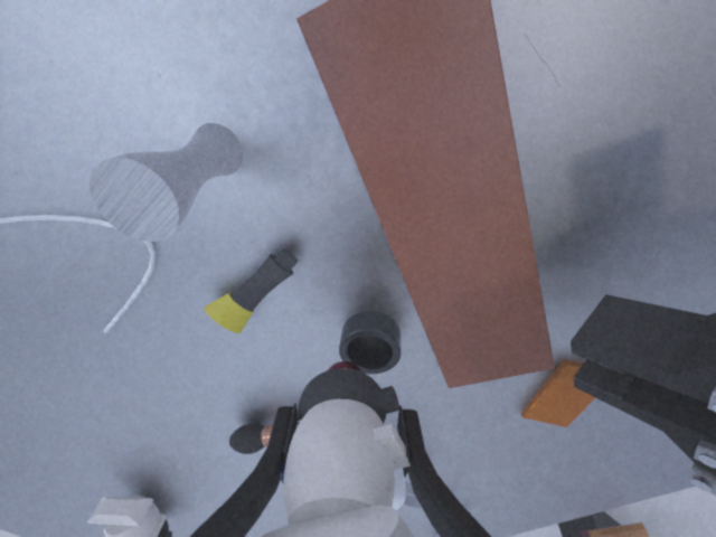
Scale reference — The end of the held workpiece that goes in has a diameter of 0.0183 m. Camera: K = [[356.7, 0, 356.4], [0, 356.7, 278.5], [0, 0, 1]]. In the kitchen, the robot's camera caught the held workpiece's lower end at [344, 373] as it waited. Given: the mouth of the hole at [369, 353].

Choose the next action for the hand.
Swing the held workpiece's back end 4.5 degrees left and 4.1 degrees away from the camera, pivoting on its tip. Shift the held workpiece 9.4 mm right and 1.1 mm towards the camera. Then guide it straight in.
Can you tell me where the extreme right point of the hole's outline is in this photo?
[392, 356]
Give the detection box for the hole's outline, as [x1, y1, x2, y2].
[346, 336, 392, 369]
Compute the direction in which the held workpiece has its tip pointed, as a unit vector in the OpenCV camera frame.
[0.00, -0.50, 0.86]
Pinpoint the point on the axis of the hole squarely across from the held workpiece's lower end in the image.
[367, 374]
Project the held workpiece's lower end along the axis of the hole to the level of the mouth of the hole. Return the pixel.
[347, 352]
